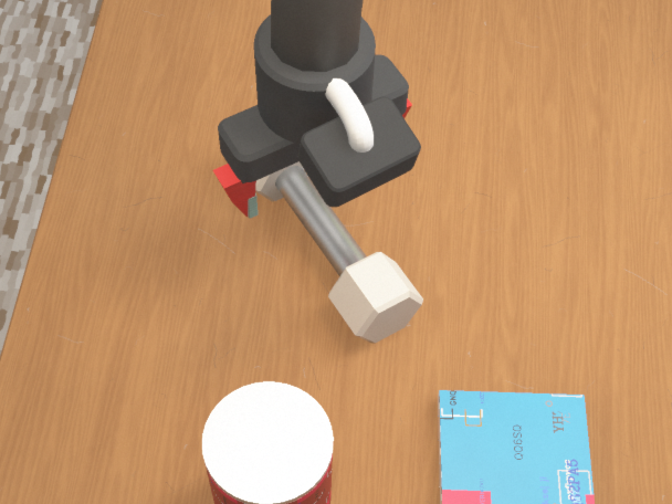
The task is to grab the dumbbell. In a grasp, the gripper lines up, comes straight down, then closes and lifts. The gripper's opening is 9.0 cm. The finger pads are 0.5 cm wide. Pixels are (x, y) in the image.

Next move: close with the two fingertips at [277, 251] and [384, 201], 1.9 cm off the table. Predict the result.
It's held firmly, and lifts cleanly.
